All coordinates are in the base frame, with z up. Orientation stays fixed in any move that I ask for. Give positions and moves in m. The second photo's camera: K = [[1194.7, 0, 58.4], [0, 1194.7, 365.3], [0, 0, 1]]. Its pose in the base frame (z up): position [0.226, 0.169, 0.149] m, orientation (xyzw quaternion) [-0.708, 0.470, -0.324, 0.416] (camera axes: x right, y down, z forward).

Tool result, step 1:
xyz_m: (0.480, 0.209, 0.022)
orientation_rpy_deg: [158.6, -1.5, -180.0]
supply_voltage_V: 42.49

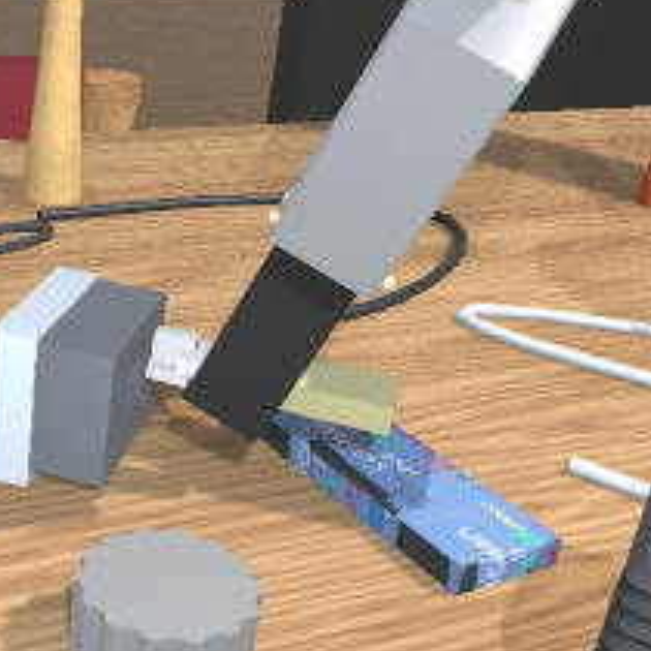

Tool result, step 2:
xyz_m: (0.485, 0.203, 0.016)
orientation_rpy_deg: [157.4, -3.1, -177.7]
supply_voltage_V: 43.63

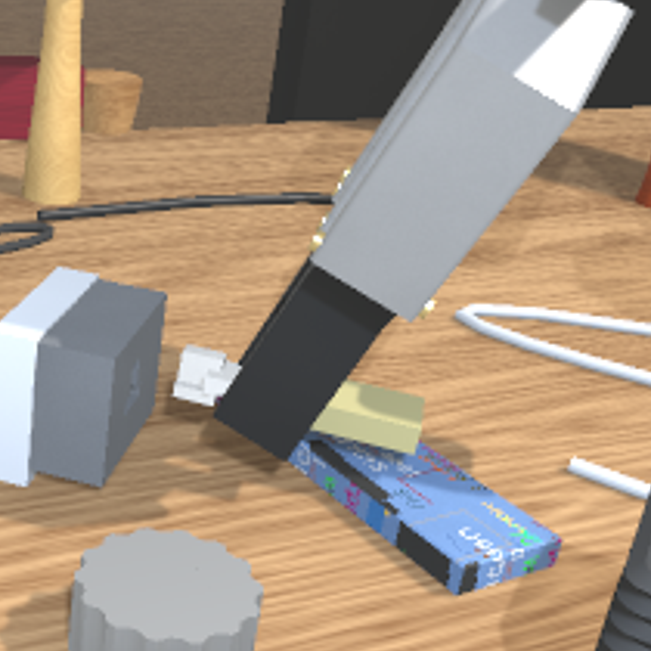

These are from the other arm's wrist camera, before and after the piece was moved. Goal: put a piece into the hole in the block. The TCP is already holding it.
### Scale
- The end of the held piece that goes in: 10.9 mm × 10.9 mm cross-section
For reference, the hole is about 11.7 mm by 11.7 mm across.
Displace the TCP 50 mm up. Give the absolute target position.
(0.485, 0.203, 0.066)
